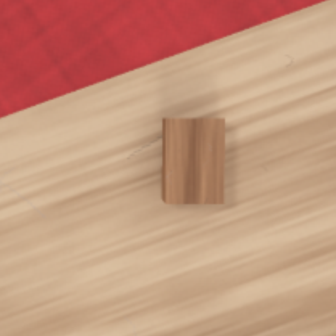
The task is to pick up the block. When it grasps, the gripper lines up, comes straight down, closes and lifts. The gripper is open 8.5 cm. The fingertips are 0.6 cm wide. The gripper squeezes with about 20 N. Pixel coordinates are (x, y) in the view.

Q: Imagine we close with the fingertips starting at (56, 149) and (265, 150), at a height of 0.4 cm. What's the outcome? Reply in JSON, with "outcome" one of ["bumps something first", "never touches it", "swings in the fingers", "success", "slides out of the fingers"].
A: {"outcome": "success"}
